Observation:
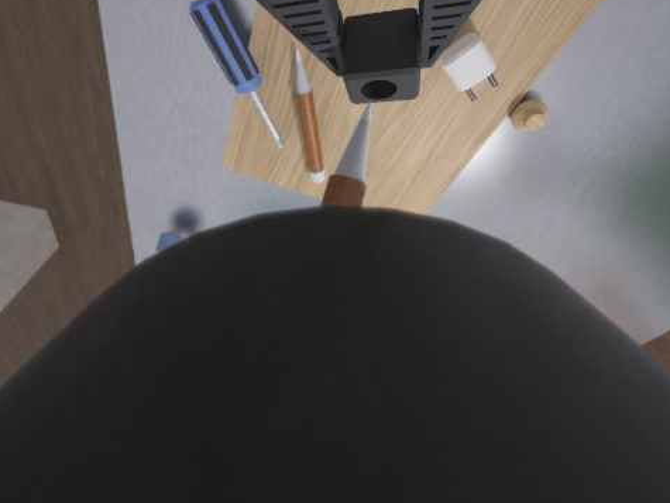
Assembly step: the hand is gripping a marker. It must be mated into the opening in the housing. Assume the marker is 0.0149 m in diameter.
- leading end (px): x=370, y=102
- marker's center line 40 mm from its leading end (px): x=344, y=195
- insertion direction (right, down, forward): [0.02, -0.96, 0.27]
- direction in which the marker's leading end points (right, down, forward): [0.27, -0.93, 0.24]
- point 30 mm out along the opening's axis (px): x=379, y=152
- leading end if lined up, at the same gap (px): x=379, y=115
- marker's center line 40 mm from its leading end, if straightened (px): x=370, y=198
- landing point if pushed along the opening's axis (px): x=369, y=75

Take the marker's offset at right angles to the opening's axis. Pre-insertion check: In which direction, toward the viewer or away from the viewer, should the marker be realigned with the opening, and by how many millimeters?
Away from the viewer, 11.9 mm

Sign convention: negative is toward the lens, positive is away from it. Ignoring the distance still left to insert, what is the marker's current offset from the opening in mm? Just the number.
-11.9

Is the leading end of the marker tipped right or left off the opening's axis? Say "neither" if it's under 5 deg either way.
right

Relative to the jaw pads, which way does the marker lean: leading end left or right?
right

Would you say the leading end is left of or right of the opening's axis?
left
